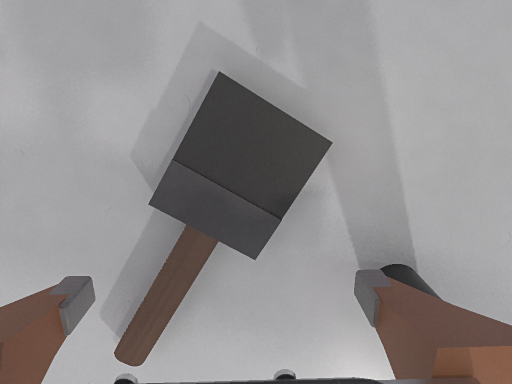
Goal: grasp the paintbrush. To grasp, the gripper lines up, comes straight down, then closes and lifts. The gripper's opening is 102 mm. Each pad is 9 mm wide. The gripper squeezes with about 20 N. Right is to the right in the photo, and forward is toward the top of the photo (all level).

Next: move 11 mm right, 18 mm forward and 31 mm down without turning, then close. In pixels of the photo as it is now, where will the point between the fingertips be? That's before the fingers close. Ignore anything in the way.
(251, 214)

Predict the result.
The fingers miss it, and close on air.
